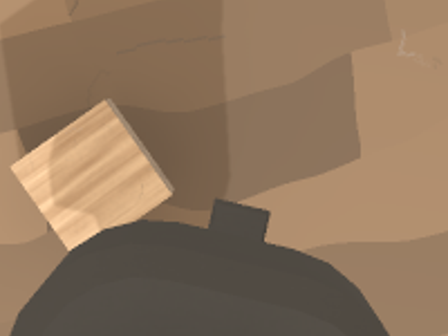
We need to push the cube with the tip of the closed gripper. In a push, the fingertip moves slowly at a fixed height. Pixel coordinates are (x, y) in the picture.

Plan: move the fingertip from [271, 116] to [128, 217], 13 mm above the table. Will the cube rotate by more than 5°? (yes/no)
yes
